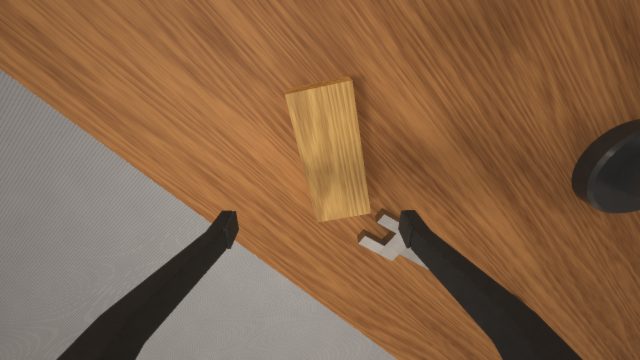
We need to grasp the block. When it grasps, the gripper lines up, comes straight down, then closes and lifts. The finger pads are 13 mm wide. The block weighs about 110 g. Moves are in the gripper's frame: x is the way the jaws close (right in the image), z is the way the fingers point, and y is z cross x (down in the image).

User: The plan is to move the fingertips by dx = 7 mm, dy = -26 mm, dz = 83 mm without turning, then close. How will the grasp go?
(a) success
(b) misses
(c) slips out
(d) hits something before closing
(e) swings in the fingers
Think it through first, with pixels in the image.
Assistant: Open fingertips: [270, 132] and [384, 131]
Their height above the table: 27 mm
Way in: clear.
The fingers overlap it by 5 mm from their tips.
Width at the pads: 52 mm
Once gripped, the pads press on it about 10° from head-on.
Weight: about 110 g
Center of mass: [331, 153], 23 mm horizontally from the middle of where it's gripped
The pads can hold that.
Answer: a

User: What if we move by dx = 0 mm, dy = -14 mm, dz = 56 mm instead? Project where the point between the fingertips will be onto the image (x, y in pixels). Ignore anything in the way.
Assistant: [318, 159]

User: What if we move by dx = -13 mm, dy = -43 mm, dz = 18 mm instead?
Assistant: [294, 136]
